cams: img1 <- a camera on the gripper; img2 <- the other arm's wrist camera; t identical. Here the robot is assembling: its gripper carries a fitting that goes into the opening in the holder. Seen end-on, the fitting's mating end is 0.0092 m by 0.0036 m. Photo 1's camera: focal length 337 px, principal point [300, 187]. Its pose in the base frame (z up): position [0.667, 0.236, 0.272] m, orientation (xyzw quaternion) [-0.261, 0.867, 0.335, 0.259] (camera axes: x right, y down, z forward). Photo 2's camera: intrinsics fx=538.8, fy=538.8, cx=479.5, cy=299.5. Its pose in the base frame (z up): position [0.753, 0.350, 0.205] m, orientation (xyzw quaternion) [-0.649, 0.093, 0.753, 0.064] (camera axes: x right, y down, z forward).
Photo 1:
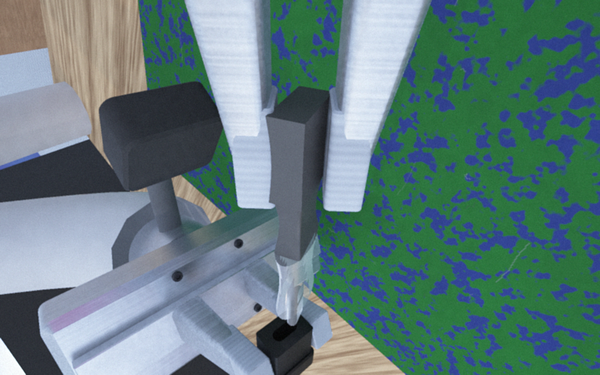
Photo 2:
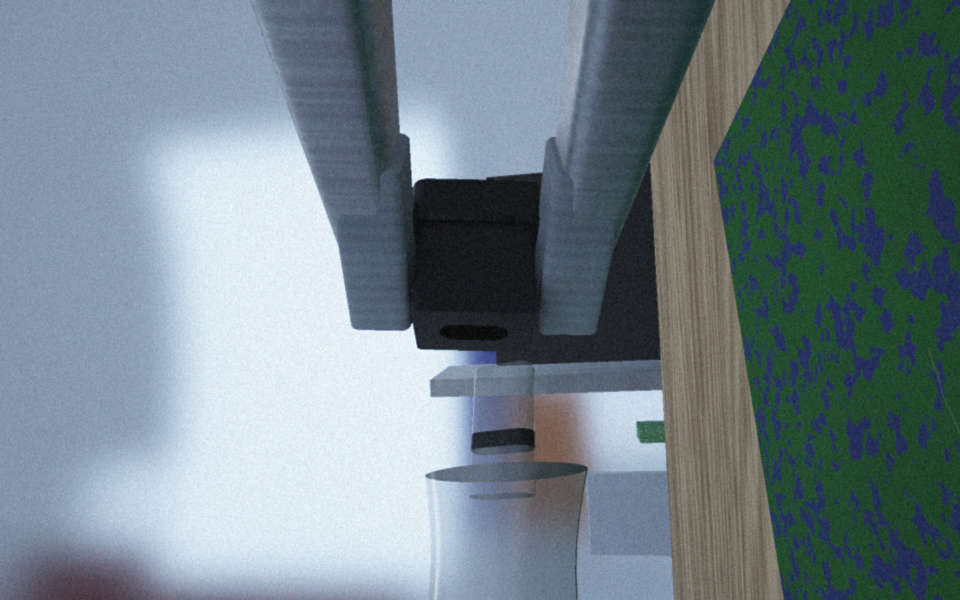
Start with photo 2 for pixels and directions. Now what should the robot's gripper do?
Roll the fitting 27° clockwise, as seen from its rear end. Move the fitting 4.6 mm to the left. Then guide it straight in.
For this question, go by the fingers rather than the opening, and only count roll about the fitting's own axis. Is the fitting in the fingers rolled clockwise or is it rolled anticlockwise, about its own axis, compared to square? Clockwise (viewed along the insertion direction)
Clockwise
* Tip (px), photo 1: [295, 315]
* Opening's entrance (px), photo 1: [284, 330]
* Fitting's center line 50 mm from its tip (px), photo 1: [298, 216]
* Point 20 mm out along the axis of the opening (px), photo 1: [285, 297]
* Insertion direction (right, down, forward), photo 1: [-0.04, 0.81, 0.59]
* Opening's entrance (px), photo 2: [473, 332]
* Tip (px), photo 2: [504, 368]
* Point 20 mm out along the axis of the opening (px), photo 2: [471, 465]
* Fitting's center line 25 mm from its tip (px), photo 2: [500, 553]
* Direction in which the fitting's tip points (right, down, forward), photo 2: [0.04, -0.86, 0.51]
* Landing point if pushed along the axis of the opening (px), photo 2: [503, 334]
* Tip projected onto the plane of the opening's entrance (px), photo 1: [294, 323]
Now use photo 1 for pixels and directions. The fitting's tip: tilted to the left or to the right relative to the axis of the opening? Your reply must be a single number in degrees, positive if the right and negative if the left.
+1
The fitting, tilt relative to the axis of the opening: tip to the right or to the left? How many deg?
Right, 1°
